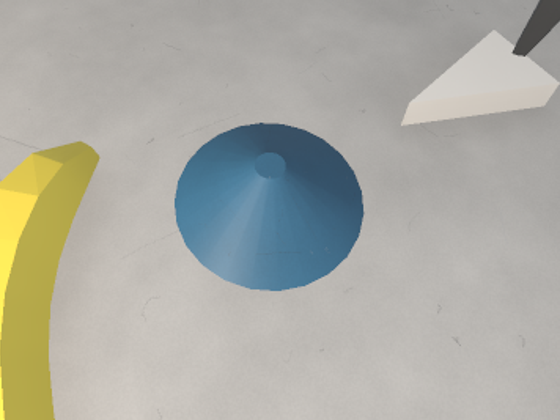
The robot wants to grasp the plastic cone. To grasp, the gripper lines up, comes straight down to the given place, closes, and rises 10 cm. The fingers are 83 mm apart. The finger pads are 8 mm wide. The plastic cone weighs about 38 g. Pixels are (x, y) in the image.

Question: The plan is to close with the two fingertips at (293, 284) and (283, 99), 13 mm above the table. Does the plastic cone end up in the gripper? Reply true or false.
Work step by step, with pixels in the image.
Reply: Way in: clear.
The fingers overlap it by 10 mm from their tips.
They meet a corner or a slope.
That's too steep for friction to hold.
Answer: false
